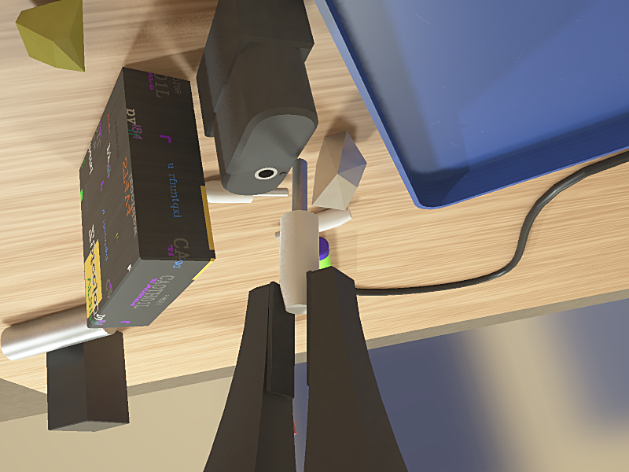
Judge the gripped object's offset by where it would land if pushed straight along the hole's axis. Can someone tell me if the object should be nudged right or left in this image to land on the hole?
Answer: It should be nudged left.

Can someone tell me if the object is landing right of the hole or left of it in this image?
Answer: It's landing right of it.

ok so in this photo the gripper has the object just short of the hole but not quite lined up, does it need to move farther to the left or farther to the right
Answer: farther to the left

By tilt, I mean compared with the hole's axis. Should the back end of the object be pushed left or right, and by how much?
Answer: Right, 11°

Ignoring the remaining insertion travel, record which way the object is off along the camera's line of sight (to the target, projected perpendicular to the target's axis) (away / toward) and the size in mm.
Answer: Toward, 5.3 mm

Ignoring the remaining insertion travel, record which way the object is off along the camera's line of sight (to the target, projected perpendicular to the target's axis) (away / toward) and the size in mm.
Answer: Toward, 5.3 mm

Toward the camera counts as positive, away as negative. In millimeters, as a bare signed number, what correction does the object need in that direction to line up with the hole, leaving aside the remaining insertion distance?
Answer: -5.3

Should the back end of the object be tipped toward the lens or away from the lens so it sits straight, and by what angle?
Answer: Away from the lens, 6°
